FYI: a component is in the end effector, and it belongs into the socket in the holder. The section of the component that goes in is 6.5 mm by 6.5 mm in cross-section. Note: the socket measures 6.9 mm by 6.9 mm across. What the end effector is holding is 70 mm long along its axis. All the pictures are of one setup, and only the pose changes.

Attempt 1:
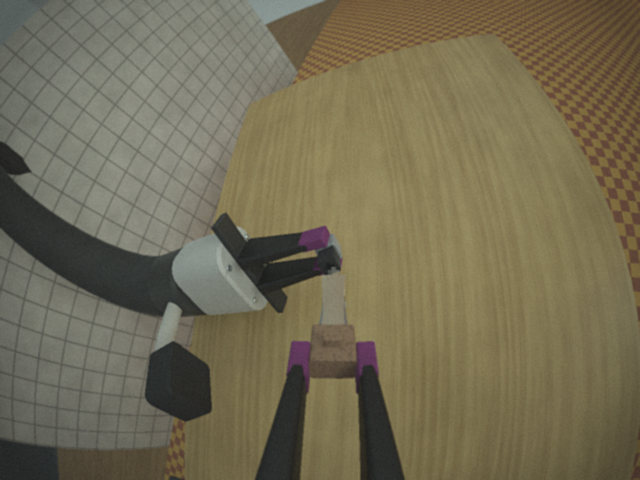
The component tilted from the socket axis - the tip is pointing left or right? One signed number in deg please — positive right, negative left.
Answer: 2

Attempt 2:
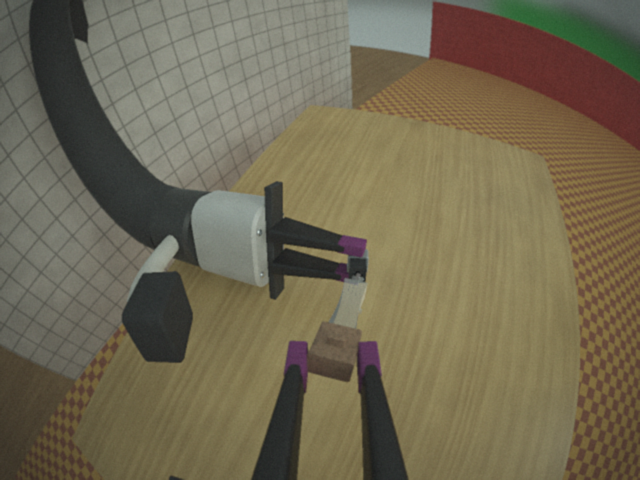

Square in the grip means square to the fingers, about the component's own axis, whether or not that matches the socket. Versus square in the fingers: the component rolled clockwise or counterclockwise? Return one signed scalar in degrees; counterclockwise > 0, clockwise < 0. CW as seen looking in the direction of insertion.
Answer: -6

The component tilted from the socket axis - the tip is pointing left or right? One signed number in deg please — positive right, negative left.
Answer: 8

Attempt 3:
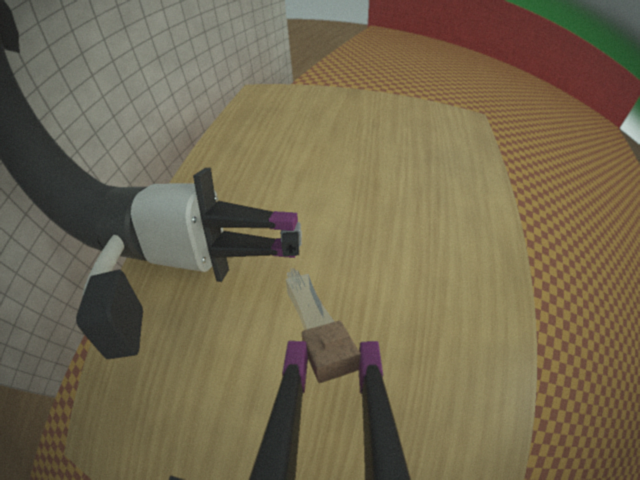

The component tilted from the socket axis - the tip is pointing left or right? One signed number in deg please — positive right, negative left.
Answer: -16

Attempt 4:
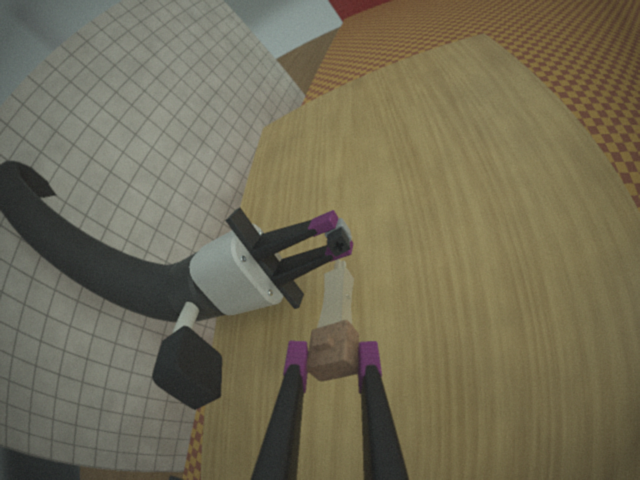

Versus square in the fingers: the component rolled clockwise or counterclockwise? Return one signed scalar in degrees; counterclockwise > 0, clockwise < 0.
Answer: 30

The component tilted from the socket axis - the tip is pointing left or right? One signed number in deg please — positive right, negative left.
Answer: 4

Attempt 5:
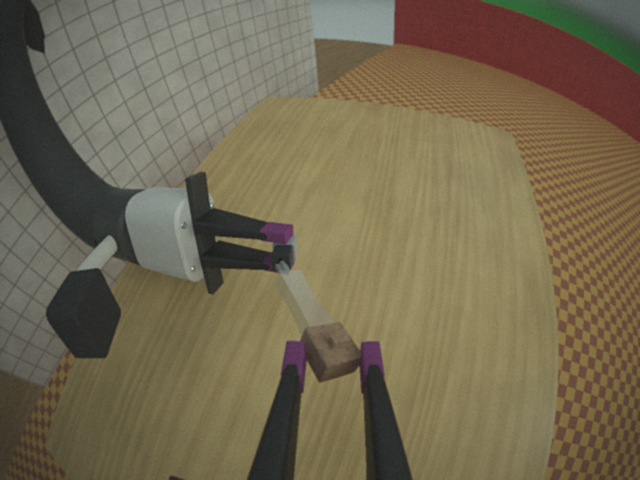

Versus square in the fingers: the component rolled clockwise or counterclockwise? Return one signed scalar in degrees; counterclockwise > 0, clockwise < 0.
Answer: -21

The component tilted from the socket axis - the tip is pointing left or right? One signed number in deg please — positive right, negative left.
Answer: -30

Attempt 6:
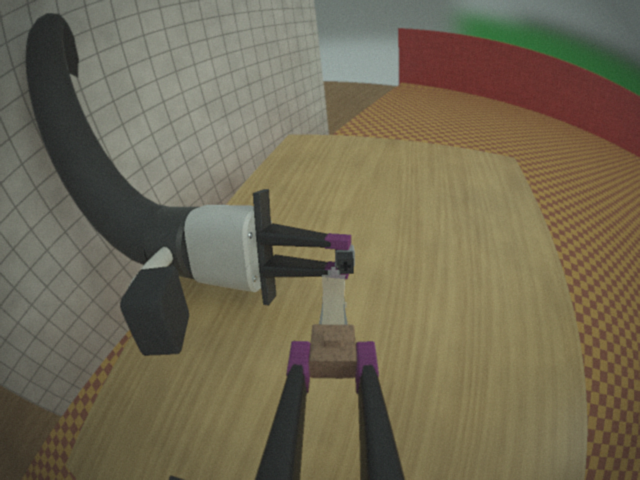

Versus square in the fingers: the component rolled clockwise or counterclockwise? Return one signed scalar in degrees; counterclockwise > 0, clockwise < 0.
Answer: 0

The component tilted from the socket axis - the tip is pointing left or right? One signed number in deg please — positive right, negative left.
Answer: 0

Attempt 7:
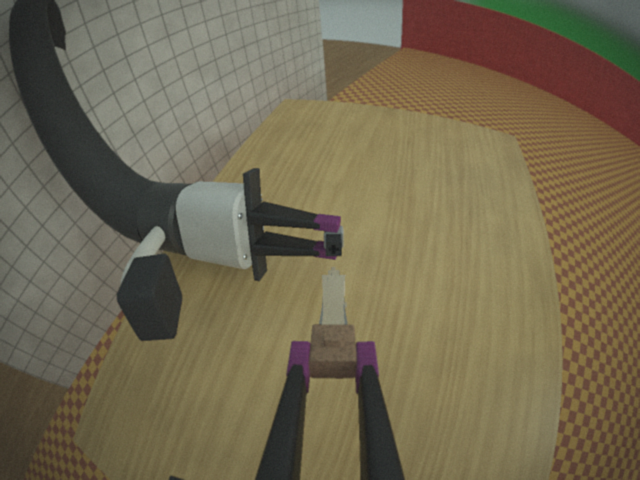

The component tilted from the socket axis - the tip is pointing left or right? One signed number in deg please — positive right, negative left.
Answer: 0

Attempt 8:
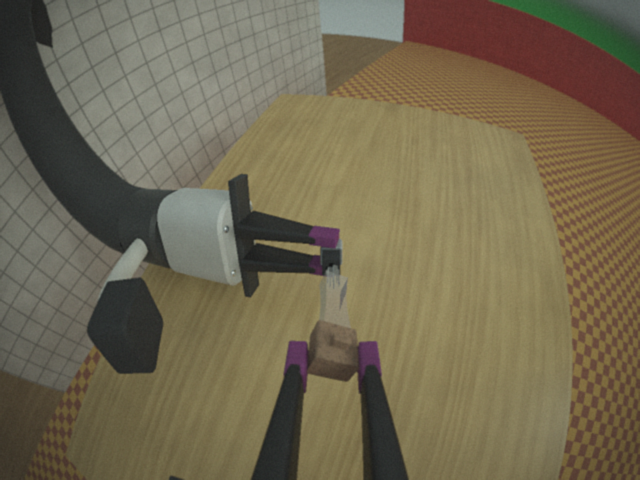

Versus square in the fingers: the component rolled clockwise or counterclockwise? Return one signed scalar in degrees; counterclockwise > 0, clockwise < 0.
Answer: -21

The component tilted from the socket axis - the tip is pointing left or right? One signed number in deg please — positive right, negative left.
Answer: 0
